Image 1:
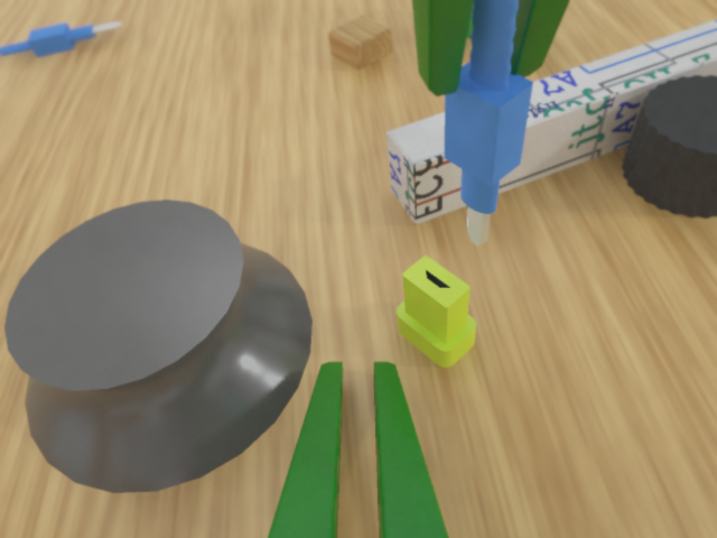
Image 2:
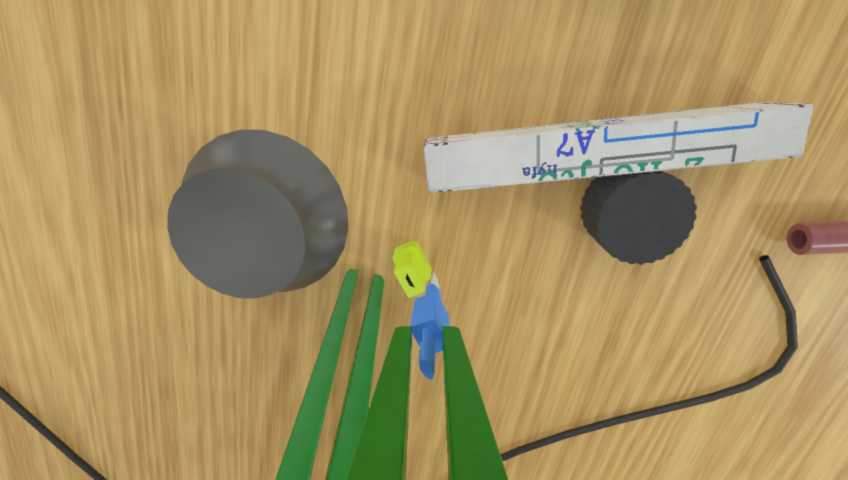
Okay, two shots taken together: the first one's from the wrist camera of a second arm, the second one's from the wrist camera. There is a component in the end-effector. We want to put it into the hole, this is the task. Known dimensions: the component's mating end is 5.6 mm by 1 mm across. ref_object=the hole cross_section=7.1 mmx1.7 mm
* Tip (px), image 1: [474, 243]
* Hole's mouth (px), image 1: [435, 280]
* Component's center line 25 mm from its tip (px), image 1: [482, 151]
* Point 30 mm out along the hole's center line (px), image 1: [436, 168]
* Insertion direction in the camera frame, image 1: [0.11, 0.63, 0.77]
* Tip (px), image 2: [435, 276]
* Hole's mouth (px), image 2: [409, 281]
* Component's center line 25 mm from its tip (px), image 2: [431, 312]
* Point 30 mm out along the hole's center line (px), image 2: [401, 321]
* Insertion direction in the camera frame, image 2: [0.04, -0.37, 0.93]
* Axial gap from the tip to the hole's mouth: 4 mm
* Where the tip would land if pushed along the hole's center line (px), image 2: [435, 272]
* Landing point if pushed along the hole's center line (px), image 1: [473, 254]
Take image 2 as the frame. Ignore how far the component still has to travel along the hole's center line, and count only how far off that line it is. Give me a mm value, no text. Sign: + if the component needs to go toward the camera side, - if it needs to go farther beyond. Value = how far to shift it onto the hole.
-5
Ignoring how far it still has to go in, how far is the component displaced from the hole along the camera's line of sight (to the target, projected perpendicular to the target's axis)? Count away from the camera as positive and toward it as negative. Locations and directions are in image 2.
-5 mm
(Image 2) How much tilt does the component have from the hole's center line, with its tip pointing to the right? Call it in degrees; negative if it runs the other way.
1
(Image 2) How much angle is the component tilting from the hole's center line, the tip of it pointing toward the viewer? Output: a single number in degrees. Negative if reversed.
2
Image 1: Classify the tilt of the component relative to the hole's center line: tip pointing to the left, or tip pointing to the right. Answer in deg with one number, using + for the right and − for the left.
0
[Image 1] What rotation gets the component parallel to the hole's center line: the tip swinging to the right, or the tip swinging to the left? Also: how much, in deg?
0°
